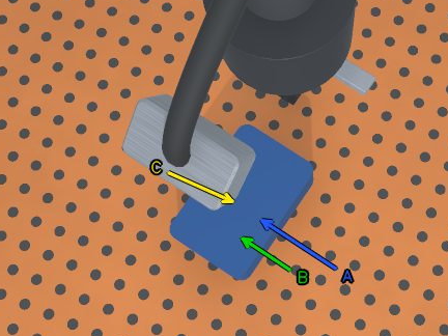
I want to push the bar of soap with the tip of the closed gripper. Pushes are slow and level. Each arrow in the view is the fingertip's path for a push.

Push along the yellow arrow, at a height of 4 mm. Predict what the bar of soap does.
It slides along with almost no turn.
